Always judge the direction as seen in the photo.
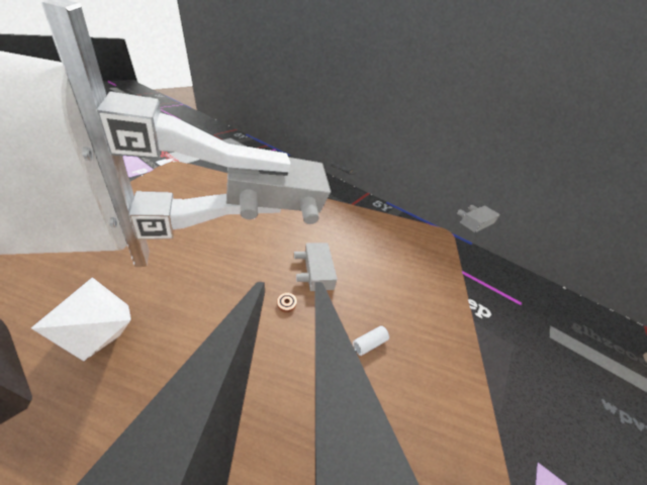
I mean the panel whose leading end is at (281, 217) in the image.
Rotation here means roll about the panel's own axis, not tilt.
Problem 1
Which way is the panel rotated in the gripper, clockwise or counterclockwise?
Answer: clockwise
